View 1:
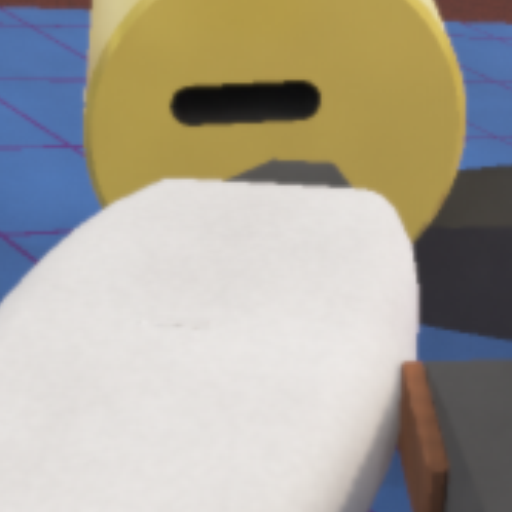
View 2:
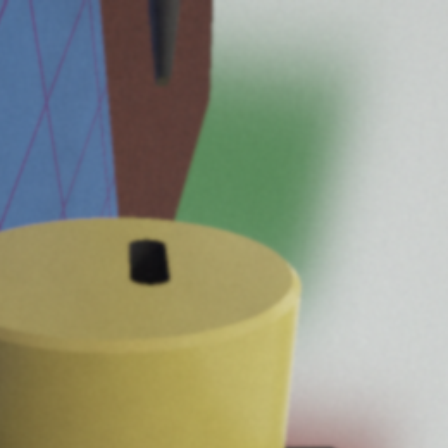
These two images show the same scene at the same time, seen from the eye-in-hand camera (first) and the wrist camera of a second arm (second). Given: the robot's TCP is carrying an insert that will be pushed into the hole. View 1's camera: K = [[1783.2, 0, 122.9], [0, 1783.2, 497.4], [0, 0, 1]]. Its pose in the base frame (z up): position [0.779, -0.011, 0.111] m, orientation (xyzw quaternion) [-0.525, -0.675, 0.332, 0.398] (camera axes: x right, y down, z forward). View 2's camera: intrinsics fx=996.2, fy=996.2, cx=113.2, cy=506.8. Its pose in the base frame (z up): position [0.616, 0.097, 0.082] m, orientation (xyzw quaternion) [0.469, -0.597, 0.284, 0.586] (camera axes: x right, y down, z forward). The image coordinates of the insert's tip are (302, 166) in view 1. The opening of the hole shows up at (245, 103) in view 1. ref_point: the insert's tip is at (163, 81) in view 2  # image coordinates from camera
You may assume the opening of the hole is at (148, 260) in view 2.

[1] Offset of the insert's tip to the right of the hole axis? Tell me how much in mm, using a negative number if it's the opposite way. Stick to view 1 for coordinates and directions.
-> 4.6
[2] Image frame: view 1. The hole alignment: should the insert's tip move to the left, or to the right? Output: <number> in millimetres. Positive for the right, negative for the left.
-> -4.6
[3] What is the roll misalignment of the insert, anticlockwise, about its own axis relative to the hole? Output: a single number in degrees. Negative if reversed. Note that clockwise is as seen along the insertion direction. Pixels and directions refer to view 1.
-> 1
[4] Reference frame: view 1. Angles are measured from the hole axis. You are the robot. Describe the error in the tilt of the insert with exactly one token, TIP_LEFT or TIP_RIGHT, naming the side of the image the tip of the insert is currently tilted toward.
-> TIP_RIGHT
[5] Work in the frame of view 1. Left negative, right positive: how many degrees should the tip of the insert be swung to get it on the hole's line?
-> -16°
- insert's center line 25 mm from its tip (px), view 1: (240, 284)
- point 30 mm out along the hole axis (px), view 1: (260, 225)
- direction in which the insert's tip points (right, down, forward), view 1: [0.29, -0.54, 0.79]
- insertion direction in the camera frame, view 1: [0.01, -0.55, 0.83]
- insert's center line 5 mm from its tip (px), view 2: (163, 25)
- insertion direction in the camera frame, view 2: [0.00, 0.84, 0.54]
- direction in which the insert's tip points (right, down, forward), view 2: [0.00, 0.96, 0.28]
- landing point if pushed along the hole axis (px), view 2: (158, 274)
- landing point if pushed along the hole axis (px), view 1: (288, 92)
